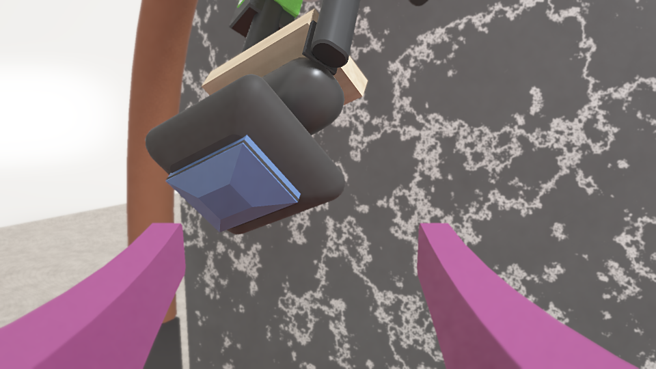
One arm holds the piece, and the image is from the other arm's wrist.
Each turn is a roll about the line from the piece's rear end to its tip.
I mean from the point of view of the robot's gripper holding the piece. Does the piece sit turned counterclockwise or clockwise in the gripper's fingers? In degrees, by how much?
13.5° counterclockwise
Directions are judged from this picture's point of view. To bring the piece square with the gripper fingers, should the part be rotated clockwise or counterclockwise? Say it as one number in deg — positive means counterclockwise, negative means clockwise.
13.5
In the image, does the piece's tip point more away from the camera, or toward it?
Toward
